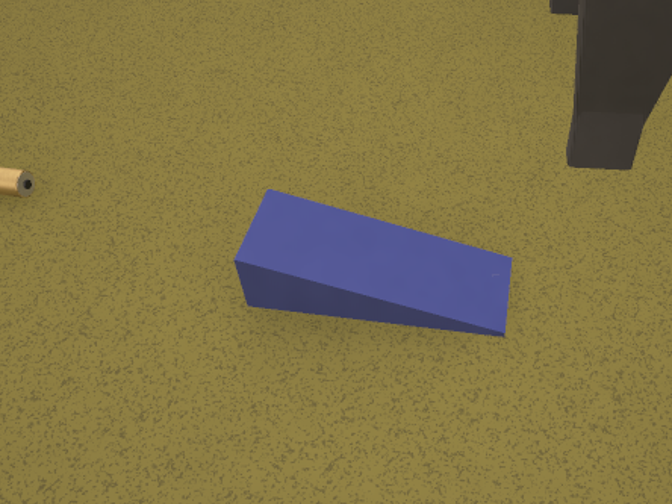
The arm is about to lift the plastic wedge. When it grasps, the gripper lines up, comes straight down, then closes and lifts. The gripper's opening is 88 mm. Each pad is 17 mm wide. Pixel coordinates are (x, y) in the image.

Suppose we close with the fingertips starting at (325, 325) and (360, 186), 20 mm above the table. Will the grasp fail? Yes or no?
No
